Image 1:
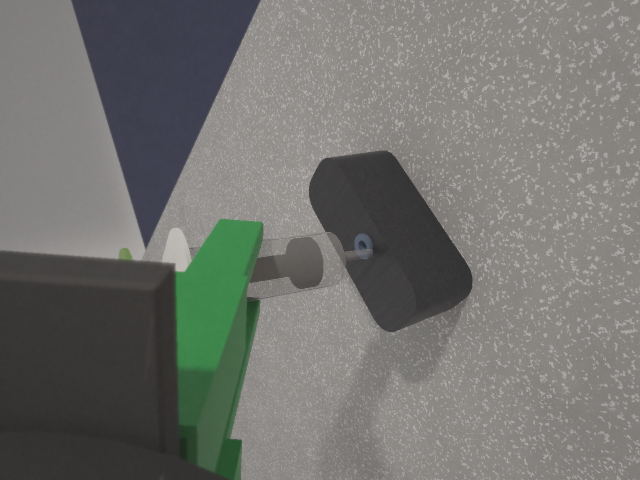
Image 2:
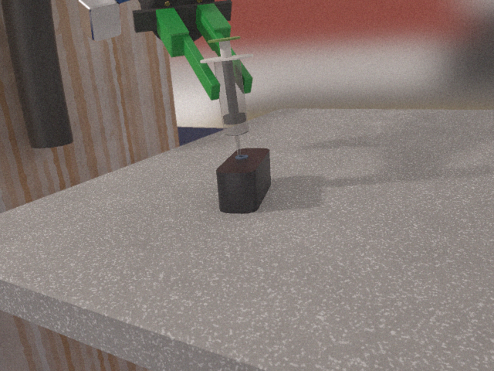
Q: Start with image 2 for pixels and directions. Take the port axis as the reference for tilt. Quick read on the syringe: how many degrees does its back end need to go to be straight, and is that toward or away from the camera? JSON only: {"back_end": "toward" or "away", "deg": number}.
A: {"back_end": "away", "deg": 4.4}
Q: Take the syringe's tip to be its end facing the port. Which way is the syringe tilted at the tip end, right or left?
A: Right
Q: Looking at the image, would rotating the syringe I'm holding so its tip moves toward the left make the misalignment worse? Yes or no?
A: No
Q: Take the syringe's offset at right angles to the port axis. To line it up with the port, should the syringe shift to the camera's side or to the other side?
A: the camera's side
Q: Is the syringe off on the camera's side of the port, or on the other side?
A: the other side
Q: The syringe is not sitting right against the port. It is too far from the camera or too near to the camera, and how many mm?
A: Too far from the camera, by 6.2 mm.
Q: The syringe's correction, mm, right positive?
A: 2.1 mm
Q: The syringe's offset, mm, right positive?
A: -2.1 mm
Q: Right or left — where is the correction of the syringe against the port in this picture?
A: Right
